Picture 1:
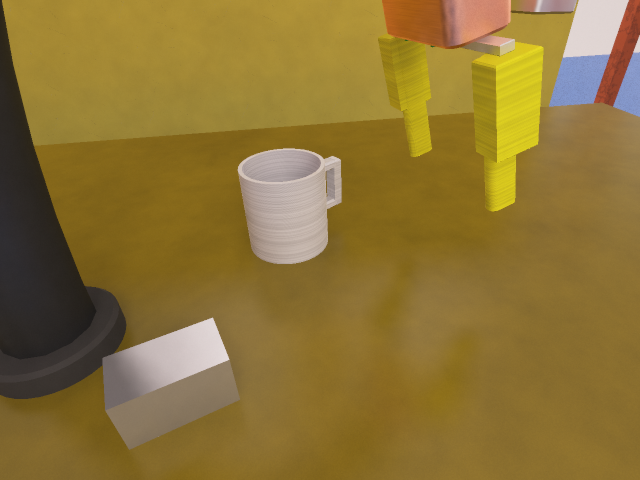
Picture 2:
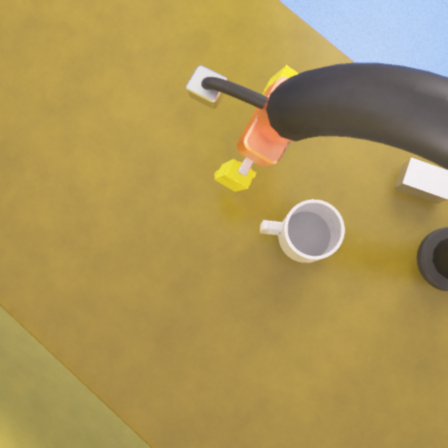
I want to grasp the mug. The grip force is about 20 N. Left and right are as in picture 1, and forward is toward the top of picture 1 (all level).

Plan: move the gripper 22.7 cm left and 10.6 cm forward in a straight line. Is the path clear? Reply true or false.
false
